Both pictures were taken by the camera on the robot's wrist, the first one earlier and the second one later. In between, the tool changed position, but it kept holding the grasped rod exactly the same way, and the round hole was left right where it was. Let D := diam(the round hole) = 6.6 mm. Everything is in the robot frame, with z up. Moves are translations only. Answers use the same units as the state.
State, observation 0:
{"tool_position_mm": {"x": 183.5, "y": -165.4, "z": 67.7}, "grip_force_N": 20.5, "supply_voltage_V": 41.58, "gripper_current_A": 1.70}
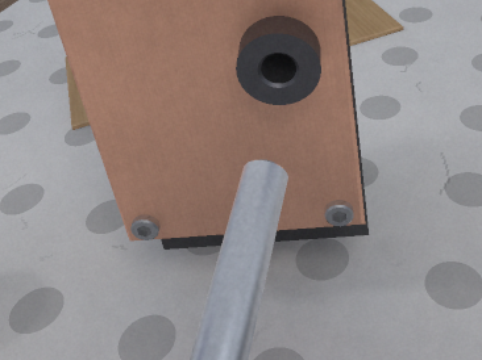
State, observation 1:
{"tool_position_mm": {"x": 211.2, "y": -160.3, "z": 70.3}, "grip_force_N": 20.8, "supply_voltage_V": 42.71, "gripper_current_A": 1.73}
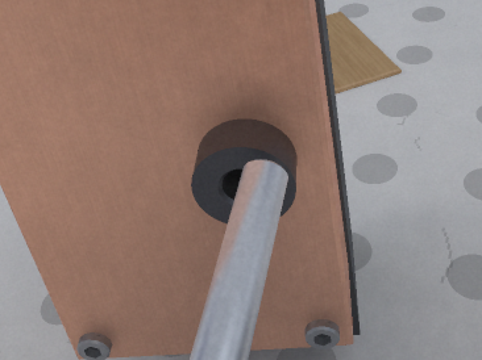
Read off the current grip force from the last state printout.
20.8 N
